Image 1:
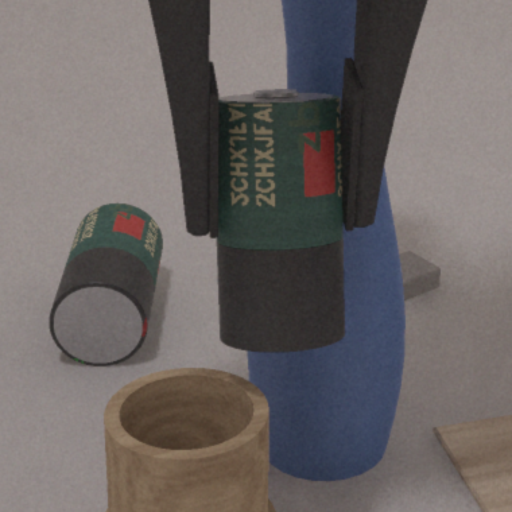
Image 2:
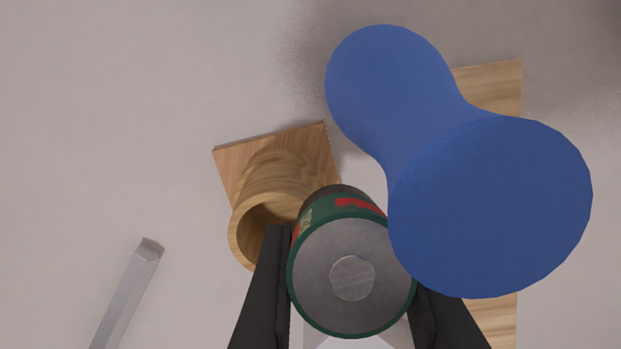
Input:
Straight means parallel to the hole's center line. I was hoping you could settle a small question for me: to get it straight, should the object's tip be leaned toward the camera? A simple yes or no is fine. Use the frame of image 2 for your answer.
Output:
Yes
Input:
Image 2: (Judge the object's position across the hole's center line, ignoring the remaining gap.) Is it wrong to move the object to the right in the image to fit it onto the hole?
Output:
Yes
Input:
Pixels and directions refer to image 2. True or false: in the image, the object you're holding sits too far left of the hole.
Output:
False
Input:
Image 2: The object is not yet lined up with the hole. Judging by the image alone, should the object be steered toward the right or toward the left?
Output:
Toward the left
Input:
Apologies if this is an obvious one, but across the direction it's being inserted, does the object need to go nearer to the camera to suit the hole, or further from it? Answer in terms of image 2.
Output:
further
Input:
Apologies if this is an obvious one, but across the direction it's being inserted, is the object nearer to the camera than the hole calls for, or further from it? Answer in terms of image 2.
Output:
nearer
